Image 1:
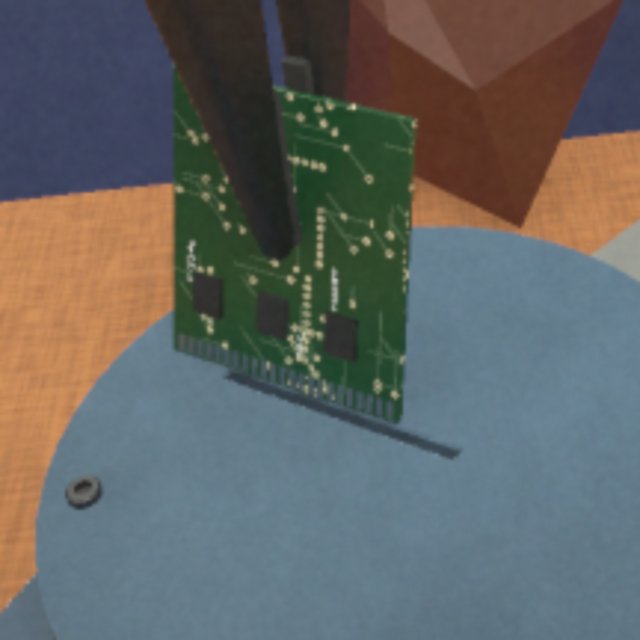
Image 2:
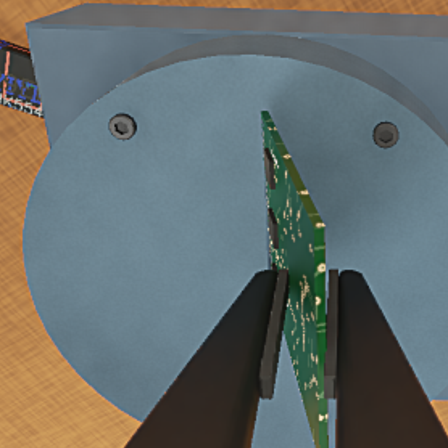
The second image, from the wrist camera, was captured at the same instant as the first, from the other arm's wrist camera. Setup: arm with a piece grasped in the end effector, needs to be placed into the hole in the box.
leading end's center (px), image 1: (283,384)
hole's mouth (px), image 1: (337,411)
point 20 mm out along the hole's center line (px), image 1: (324,326)
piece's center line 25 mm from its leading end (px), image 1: (286,258)
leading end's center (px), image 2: (270,208)
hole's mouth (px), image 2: (273,243)
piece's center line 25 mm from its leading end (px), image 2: (288,260)
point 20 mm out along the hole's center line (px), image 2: (263,287)
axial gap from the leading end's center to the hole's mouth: 2.5 mm
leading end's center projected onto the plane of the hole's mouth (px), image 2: (271,203)
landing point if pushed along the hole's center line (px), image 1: (285,394)

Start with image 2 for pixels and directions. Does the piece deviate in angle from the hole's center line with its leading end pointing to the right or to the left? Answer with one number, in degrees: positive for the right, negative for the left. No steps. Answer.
-14

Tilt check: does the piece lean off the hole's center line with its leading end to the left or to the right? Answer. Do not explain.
left

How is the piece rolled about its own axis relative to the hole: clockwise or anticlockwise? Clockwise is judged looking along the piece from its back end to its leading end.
anticlockwise

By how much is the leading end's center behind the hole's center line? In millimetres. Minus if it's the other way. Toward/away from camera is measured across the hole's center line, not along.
-10.7

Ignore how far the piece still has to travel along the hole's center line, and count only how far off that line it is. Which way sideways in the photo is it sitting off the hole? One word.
left

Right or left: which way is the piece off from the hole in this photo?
It's off to the left.

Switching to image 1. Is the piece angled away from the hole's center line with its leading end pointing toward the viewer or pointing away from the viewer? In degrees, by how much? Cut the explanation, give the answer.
11° toward

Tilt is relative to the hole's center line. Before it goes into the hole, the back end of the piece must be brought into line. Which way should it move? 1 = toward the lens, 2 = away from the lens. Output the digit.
1
